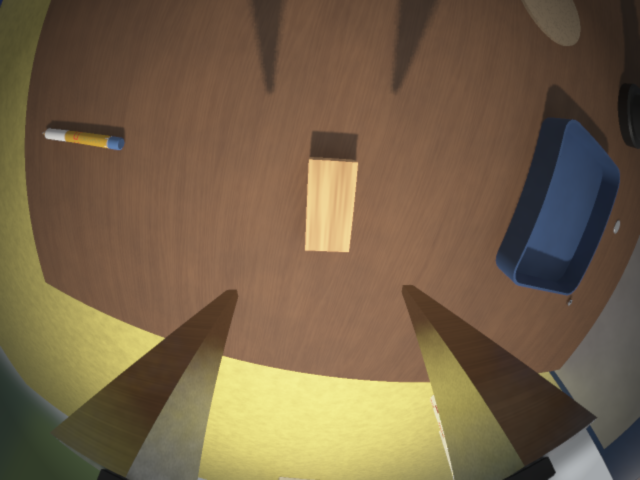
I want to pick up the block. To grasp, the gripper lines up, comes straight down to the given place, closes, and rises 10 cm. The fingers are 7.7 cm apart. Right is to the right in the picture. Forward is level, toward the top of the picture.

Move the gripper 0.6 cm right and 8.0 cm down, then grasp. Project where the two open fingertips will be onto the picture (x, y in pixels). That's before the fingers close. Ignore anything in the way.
(274, 229) and (378, 227)

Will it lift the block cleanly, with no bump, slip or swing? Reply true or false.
true
